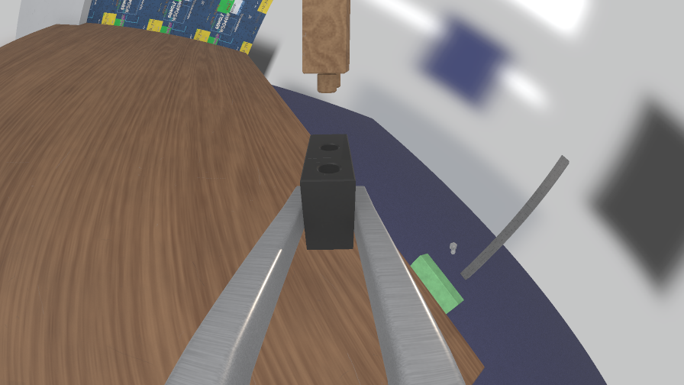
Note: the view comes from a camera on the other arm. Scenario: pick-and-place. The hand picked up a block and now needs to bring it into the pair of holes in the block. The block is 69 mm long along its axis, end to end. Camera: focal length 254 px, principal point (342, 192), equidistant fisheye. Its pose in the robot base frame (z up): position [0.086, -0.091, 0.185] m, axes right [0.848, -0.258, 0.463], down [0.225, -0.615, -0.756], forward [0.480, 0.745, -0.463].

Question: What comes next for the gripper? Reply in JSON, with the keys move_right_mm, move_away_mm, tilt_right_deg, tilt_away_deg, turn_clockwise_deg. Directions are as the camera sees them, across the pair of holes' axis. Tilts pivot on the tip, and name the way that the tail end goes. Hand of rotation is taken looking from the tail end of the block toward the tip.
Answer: {"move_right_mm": -0.6, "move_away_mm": -9.2, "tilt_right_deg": -1, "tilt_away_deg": -3, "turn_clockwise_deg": -6}

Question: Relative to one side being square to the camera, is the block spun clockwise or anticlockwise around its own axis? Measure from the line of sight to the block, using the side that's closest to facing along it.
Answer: clockwise

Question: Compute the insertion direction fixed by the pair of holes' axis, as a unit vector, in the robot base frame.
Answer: [0.44, -0.13, -0.89]

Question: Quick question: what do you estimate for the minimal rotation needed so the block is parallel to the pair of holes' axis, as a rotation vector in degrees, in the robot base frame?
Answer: [2, -1, 1]

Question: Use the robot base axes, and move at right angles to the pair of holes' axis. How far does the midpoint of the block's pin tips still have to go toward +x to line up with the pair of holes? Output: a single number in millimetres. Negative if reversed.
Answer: -2.8

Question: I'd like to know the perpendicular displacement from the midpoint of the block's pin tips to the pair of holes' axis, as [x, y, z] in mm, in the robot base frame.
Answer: [-2.8, -8.7, 0.0]

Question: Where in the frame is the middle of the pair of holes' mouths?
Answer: (329, 156)

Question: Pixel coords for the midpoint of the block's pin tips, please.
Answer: (329, 89)

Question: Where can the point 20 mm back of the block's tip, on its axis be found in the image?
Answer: (330, 34)

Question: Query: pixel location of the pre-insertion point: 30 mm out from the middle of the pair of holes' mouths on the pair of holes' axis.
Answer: (328, 68)

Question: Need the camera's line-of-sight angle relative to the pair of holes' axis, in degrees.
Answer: 66.8

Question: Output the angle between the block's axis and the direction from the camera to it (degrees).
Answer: 84.5

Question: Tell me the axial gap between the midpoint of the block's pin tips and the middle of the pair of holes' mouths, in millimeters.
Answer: 21.9

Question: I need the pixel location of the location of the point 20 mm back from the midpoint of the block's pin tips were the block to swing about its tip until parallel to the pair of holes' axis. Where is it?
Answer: (329, 33)

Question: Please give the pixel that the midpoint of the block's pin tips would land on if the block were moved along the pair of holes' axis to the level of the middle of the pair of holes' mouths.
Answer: (330, 146)

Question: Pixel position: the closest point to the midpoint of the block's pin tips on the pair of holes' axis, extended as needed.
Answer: (328, 93)
